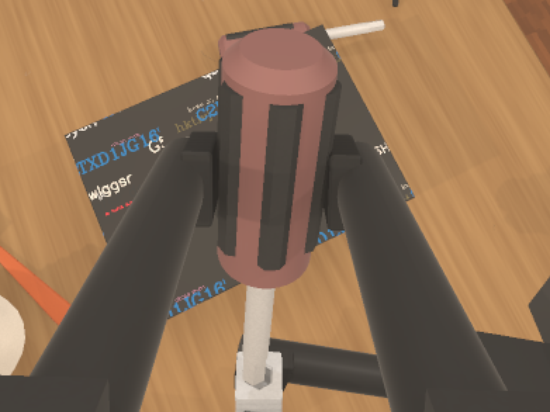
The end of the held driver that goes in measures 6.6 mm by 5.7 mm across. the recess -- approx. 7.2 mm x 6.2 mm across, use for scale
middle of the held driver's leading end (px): (253, 374)
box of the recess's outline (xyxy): [247, 362, 270, 386]
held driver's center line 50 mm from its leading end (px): (264, 245)
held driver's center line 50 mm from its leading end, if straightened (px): (252, 245)
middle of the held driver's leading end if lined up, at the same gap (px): (259, 374)
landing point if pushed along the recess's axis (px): (253, 375)
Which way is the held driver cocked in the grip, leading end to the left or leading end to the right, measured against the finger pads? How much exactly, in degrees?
left, 3°
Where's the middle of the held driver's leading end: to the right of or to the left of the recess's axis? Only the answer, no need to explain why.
left
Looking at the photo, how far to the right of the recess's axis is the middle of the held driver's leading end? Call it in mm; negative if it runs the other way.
-1
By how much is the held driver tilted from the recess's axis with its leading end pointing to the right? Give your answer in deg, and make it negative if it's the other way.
-3
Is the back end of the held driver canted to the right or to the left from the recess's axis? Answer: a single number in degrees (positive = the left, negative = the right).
-3
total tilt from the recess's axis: 3°
